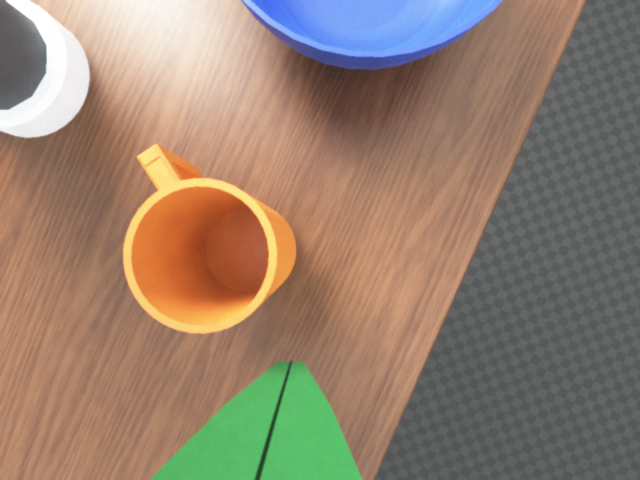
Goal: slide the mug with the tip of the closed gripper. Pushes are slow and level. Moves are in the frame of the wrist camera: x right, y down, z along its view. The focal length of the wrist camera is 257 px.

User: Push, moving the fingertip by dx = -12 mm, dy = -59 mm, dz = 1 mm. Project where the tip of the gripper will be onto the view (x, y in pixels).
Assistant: (268, 259)

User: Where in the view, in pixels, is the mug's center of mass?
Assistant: (228, 243)

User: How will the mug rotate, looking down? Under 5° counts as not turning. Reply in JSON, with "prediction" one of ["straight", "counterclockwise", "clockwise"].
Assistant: {"prediction": "counterclockwise"}

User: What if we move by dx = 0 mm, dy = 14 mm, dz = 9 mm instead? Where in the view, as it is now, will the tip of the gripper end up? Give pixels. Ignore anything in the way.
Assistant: (293, 387)

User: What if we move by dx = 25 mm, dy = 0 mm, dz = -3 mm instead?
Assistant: (338, 373)
